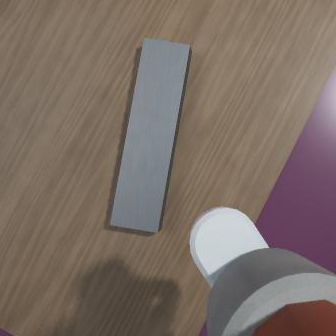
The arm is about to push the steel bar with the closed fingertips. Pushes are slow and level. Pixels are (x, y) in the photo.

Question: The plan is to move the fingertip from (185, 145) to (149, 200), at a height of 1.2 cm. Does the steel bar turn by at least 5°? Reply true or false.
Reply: true
